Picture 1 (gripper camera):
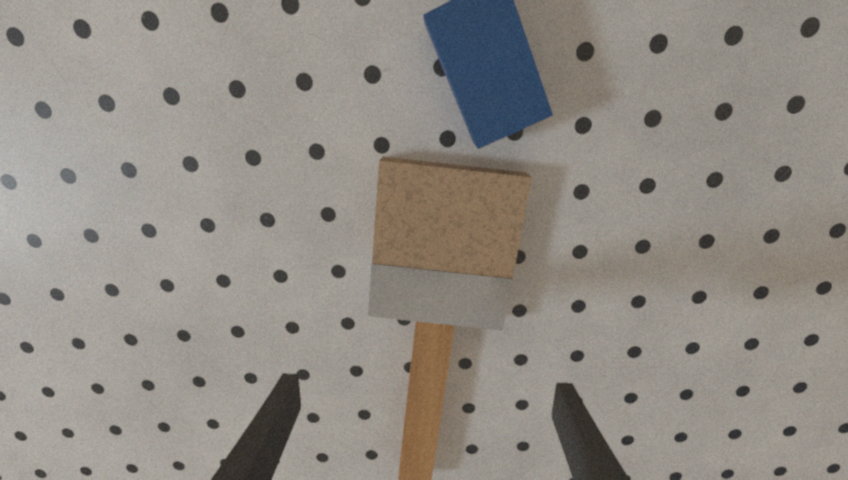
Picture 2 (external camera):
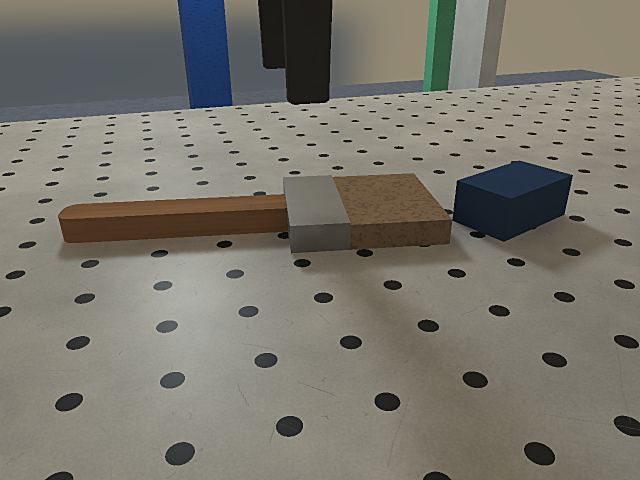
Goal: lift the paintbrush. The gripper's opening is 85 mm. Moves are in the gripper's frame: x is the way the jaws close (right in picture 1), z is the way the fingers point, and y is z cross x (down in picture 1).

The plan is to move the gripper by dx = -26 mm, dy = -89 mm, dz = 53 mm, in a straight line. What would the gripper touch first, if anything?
The block

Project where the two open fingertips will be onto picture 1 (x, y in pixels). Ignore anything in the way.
(258, 106) and (478, 111)

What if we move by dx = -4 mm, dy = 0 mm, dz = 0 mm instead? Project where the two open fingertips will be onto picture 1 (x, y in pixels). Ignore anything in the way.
(287, 389) and (541, 398)

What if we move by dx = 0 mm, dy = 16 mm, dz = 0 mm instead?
(303, 428) and (547, 437)
